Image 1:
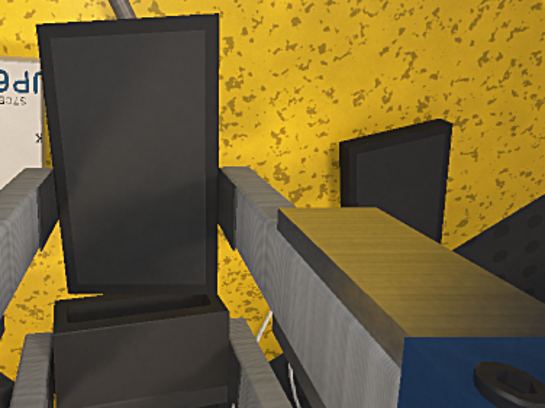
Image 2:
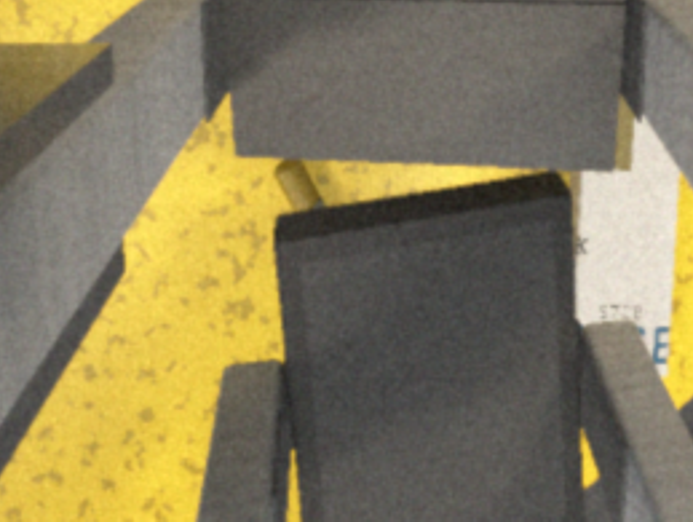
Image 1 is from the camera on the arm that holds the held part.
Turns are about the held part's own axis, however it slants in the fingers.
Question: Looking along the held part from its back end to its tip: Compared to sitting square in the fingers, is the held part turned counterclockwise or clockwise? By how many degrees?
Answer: Clockwise, 3°
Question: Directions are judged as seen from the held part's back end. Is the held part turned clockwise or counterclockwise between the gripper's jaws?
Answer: Clockwise
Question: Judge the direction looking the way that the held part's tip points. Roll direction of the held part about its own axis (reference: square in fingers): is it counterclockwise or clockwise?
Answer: Clockwise
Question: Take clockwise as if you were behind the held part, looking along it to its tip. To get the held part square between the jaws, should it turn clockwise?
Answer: No
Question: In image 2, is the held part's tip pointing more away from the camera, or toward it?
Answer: Toward
